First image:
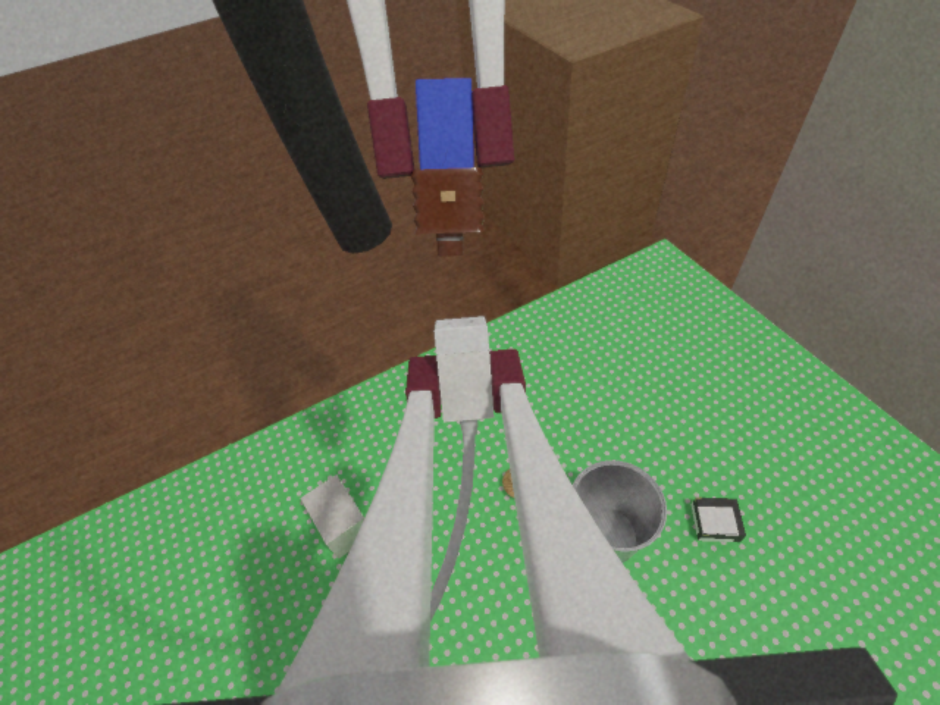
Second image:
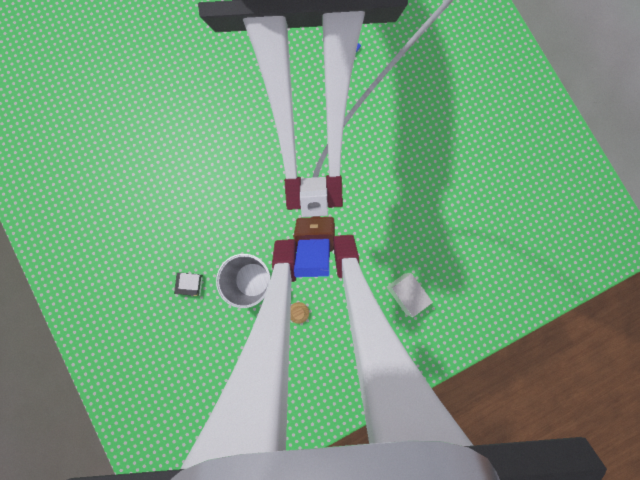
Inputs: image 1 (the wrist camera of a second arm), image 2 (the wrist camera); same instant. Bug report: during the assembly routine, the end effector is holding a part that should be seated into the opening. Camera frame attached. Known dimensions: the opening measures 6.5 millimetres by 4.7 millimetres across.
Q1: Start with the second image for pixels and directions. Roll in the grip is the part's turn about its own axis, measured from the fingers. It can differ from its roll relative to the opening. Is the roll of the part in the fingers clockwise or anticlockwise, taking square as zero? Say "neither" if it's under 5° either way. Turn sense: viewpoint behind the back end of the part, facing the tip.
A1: neither
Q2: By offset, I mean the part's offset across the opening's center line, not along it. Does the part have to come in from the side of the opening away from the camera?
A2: No
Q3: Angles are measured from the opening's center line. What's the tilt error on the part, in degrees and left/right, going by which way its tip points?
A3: 3° right
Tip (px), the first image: (450, 255)
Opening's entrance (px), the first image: (460, 322)
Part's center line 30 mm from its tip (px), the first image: (445, 119)
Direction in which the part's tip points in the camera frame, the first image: [0.03, 0.97, 0.25]
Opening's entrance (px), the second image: (314, 206)
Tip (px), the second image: (316, 220)
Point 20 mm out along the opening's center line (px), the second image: (314, 226)
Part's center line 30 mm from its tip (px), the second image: (312, 259)
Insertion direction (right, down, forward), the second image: [-0.02, -0.52, 0.86]
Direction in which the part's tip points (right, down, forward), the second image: [0.03, -0.53, 0.85]
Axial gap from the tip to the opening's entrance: 16.7 mm
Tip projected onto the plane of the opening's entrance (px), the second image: (315, 203)
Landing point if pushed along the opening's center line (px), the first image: (456, 324)
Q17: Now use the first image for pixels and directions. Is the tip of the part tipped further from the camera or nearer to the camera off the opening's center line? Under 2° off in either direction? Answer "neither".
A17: neither
